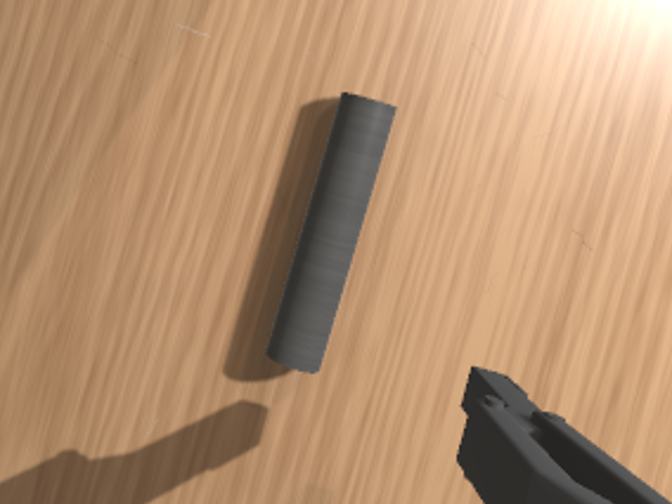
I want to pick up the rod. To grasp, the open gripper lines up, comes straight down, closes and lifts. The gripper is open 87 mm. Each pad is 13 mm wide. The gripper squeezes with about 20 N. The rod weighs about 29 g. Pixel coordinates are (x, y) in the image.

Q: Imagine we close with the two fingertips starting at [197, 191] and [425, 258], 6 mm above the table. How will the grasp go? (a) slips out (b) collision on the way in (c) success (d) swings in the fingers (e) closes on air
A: c
